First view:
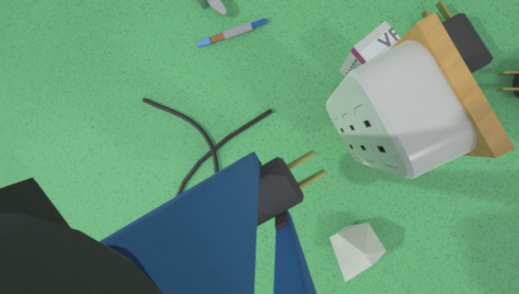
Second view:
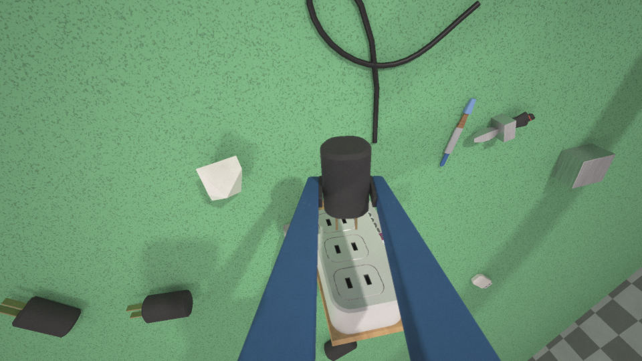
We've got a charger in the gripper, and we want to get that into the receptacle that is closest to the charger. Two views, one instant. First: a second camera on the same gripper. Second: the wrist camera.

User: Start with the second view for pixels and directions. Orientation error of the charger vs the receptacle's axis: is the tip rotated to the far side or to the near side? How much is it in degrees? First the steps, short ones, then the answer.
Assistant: Tip at (346, 226)
50 mm back along its center line: (345, 163)
If it were straight, that would be at (349, 162)
The difference has a component of 1.3 px to the near side
At about 0.88 px/mm, that's 1.3 / 0.88 = 1.5 mm
Its tail end leans asin(1.5 / 50) = 2° that way, so its tip points to the far side
=> 2° to the far side
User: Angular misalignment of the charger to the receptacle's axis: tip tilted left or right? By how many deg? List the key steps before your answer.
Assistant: Tip at (346, 226)
50 mm back along its center line: (345, 163)
If it were straight, that would be at (349, 162)
The difference has a component of 3.5 px left
At about 1.75 px/mm, that's 3.5 / 1.75 = 2.0 mm
Its tail end leans asin(2.0 / 50) = 2° that way, so its tip points right
=> 2° right
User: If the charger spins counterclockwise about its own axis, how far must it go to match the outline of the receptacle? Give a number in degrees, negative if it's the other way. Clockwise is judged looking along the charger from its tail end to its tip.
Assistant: +12
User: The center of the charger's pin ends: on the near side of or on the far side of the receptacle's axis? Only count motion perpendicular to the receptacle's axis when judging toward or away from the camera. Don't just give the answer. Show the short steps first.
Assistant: The second view: tip at (346, 226), receptacle at (346, 247)
The first view: tip at (319, 161), receptacle at (357, 137)
Let g be the gap along the axis, d the offset away from the second view's camera, and s the offset to the right in the second view
s ≈ -0.5 mm
In the second view it looks 13.6 mm out along the axis: 0.68 g + 0.73 d = 13.6
In the first view it looks 23.3 mm out along the axis: 0.98 g + 0.2 d - 0.08 s = 23.3
Solving: g = 24.6 mm, d = -4.3 mm
=> Near side
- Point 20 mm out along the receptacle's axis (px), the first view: (324, 154)
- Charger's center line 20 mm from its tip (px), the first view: (288, 179)
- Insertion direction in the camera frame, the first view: [0.87, -0.47, -0.14]
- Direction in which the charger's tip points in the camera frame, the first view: [0.85, -0.51, -0.12]
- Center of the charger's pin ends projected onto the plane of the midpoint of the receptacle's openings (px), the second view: (345, 252)
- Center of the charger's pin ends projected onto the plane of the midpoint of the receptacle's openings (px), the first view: (361, 140)
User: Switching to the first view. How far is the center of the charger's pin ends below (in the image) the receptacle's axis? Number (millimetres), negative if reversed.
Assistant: +2.3
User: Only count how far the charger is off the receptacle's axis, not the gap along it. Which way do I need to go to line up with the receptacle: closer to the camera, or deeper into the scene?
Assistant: Deeper into the scene.
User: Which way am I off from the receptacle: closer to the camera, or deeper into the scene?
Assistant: Closer to the camera.
